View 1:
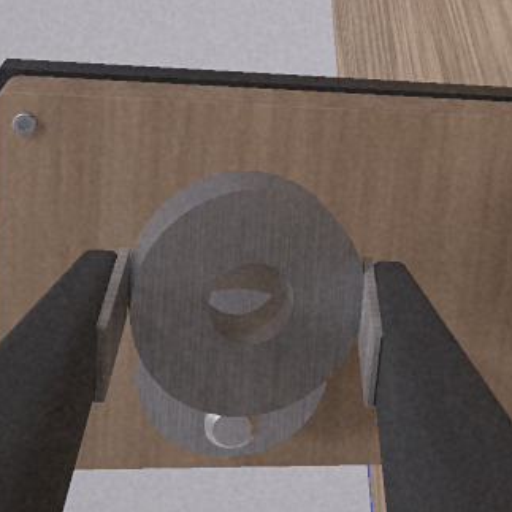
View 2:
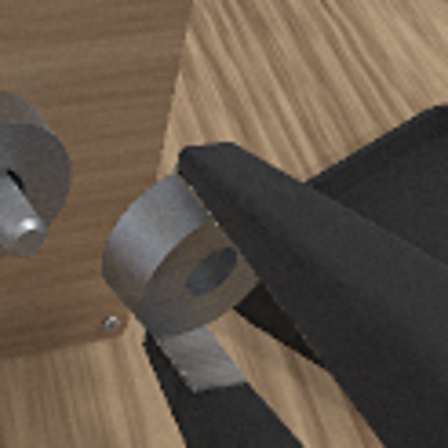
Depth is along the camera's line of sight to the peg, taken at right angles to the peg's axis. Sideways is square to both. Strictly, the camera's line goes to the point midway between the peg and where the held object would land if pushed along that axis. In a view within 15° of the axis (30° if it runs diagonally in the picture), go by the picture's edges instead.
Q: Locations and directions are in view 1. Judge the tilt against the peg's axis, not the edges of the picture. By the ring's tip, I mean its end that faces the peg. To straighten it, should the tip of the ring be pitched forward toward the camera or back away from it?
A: The tip should be pitched forward toward the camera.
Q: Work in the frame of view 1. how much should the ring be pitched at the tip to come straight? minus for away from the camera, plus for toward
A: +9°
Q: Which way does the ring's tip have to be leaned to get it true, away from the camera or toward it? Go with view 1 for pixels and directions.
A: Toward
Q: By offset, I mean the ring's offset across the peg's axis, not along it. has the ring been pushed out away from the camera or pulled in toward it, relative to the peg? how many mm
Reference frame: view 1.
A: pulled in toward the camera, 29.4 mm
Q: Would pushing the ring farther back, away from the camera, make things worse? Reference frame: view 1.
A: No
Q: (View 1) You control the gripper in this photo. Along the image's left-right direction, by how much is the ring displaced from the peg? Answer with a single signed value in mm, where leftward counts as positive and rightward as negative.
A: -0.6 mm
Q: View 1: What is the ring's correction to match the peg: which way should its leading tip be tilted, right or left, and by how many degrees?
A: Right, 8 degrees
